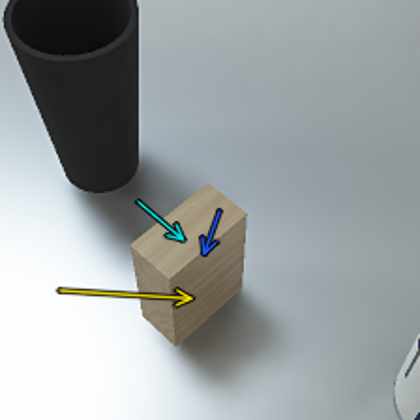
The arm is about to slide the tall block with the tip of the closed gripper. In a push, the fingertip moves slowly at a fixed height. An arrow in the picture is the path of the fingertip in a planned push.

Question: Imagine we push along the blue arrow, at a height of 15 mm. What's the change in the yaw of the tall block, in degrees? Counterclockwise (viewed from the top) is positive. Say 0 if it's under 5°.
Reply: 0
